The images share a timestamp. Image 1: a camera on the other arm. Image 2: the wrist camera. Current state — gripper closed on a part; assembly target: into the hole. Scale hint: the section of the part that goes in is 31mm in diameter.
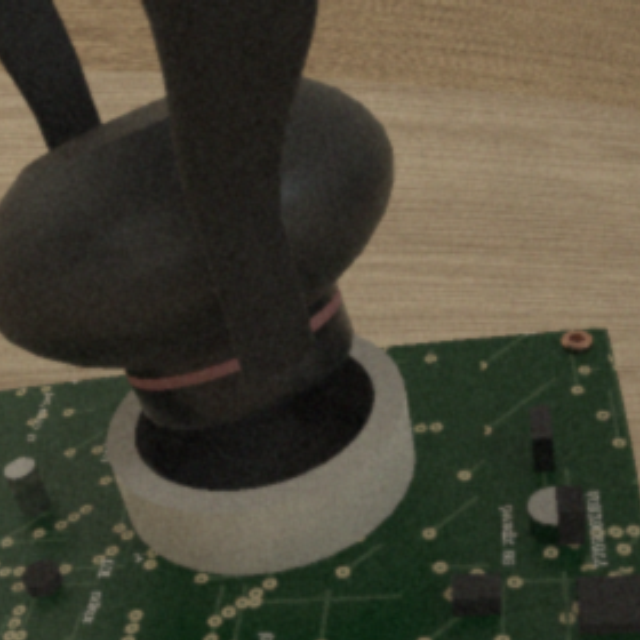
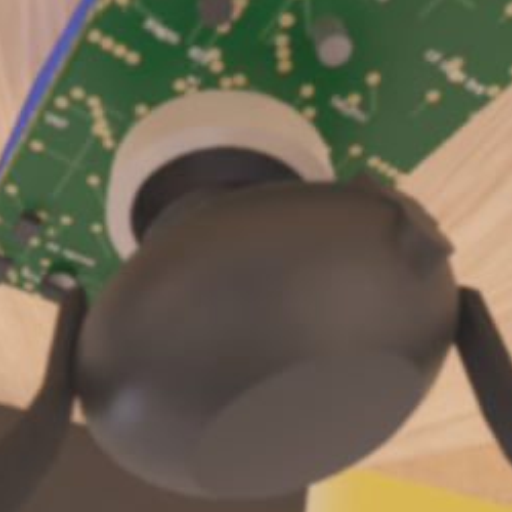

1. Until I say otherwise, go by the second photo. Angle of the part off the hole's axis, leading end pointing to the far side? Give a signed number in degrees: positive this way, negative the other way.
1
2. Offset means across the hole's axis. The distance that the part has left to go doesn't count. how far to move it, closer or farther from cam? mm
closer, 0.8 mm
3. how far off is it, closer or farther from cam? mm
farther, 0.8 mm
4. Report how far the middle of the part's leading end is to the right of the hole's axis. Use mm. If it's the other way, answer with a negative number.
-0.6
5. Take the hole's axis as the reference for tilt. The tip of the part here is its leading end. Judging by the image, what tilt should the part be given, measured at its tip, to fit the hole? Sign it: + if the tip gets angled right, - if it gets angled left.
16°
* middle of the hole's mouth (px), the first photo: [252, 409]
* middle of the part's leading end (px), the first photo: [251, 375]
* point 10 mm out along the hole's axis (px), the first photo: [236, 350]
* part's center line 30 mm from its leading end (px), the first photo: [161, 172]
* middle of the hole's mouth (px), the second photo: [222, 222]
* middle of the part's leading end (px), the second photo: [220, 247]
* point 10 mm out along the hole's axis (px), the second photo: [224, 261]
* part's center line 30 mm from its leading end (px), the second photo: [286, 385]
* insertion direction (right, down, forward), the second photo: [0.01, -0.68, 0.73]
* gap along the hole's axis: 5.6 mm
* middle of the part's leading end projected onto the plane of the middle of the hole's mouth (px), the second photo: [219, 225]
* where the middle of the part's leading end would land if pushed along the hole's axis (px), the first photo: [260, 409]
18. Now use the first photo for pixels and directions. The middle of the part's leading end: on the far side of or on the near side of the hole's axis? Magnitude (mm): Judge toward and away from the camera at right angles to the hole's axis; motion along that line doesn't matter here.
near side, 0.2 mm
